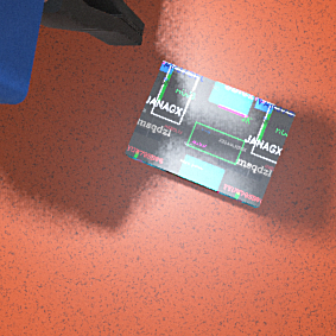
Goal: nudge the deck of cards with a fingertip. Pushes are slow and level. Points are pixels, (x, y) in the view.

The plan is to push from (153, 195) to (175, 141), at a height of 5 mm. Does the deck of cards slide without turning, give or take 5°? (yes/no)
no
